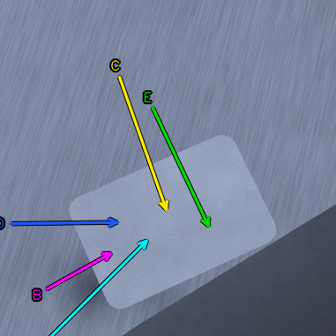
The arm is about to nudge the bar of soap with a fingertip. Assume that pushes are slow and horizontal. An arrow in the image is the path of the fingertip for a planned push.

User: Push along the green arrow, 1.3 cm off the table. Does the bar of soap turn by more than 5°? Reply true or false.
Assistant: true

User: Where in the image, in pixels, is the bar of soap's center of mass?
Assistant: (169, 221)
